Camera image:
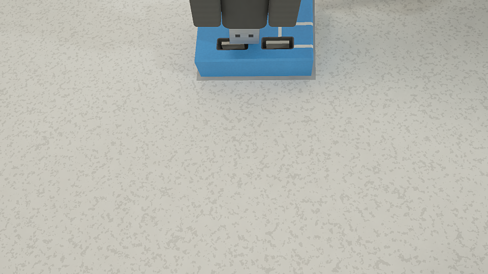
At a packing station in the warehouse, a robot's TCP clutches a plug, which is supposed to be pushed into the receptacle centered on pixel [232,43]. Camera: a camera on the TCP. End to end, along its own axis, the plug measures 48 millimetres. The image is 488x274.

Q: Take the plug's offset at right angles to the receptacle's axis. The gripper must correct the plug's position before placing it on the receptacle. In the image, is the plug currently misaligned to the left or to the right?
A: To the right
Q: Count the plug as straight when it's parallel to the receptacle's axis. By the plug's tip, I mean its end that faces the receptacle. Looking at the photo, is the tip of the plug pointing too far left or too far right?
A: It's pointing too far left.
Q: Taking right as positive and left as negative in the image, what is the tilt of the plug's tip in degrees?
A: -6.9°
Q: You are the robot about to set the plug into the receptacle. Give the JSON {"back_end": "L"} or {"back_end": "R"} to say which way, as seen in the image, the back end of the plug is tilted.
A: {"back_end": "R"}
